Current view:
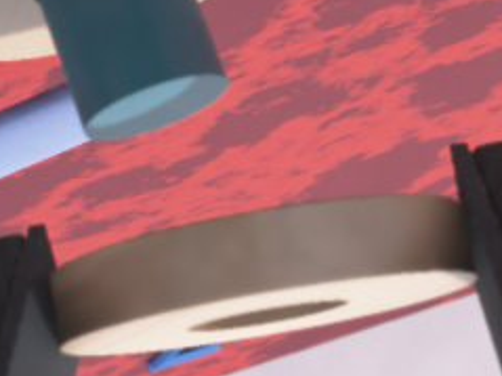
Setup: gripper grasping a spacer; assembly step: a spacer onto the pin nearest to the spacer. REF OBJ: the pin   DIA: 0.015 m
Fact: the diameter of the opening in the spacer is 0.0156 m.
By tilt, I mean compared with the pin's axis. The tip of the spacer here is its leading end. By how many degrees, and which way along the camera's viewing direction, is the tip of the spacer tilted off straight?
2° toward the camera
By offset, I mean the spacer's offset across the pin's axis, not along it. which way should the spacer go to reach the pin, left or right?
left
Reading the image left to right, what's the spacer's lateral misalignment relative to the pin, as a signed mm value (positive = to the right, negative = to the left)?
+4.4 mm
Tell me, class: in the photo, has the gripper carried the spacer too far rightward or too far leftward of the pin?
It has carried it too far rightward.
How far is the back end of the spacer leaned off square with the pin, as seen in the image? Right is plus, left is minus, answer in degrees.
-10°
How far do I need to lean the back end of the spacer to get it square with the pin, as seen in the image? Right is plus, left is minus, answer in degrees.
10°
